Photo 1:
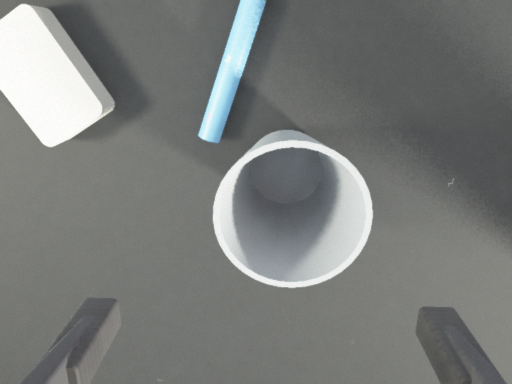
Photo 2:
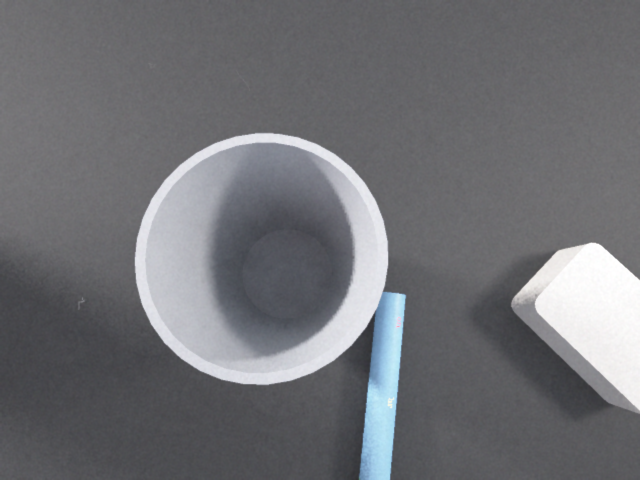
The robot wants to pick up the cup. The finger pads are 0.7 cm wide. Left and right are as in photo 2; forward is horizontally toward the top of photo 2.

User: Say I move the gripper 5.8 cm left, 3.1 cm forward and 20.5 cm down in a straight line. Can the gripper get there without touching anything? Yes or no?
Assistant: No
